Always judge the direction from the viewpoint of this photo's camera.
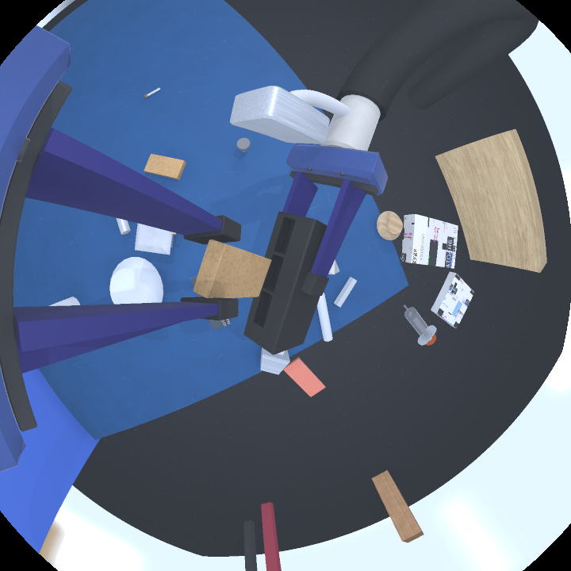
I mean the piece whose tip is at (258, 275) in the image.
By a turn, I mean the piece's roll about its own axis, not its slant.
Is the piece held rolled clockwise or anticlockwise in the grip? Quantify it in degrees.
clockwise, 20°
